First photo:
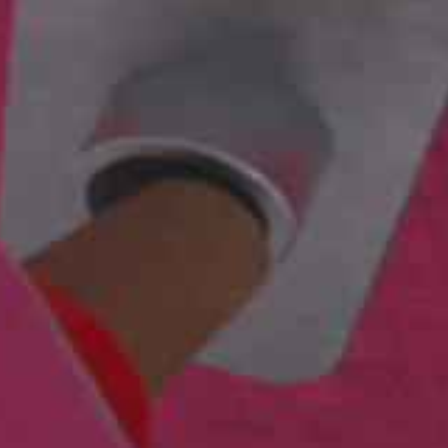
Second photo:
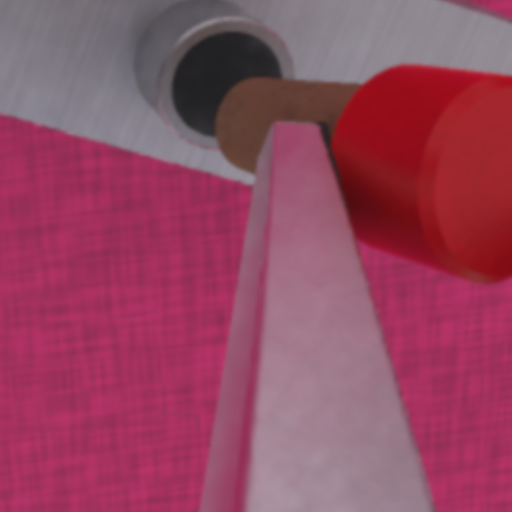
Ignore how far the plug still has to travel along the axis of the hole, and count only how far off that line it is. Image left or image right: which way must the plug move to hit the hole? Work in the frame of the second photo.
Image left
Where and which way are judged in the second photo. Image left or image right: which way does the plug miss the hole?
Image right
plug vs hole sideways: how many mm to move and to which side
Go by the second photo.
2.1 mm, left
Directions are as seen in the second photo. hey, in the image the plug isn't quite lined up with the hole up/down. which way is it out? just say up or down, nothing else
down
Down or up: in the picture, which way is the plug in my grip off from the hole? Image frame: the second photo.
down
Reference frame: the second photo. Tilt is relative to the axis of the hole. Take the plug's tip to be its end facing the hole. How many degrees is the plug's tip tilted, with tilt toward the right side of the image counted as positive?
-17°
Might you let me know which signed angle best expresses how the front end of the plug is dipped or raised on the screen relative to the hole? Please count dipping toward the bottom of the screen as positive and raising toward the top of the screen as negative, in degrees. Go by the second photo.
+11°
